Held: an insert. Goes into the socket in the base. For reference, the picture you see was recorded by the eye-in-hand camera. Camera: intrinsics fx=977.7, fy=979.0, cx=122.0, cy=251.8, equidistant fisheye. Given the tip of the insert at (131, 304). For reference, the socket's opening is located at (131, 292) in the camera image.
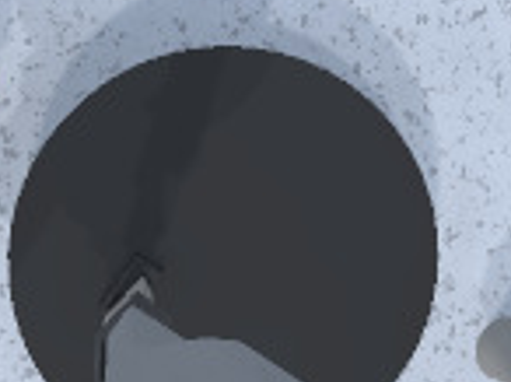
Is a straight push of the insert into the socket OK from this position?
Not yet. Roll the insert 7° counterclockwise, as seen from its rear end. Then push it straight in.

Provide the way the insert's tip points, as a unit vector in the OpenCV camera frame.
[0.01, -0.20, 0.98]

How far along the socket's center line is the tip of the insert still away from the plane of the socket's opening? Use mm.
Can't tell exactly when looking along the axis: probably 0 to 22 mm. A look from the side would settle it.

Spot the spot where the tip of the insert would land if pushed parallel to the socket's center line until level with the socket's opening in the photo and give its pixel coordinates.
(131, 292)
